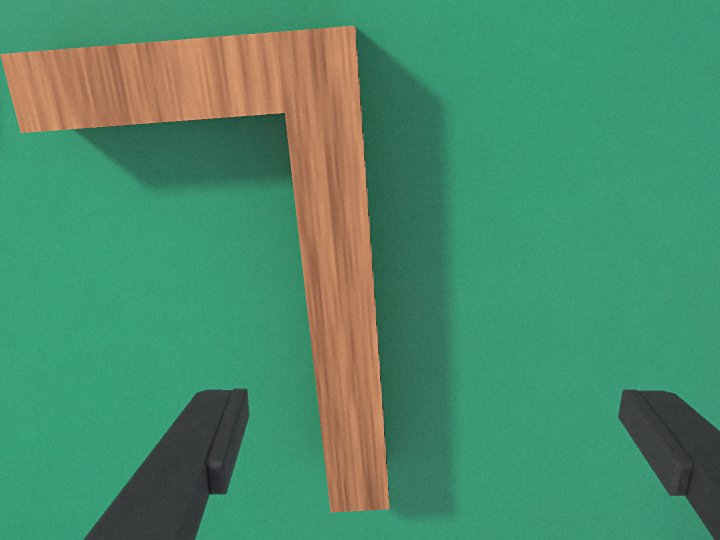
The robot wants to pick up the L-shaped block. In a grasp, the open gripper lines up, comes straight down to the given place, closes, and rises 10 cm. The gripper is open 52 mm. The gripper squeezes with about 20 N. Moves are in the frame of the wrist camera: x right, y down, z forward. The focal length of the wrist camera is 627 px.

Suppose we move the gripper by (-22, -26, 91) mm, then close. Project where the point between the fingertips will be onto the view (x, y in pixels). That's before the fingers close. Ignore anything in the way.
(318, 243)

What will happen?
It's held firmly, and lifts cleanly.

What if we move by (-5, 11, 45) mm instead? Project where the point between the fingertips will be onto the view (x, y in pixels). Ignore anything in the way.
(385, 411)
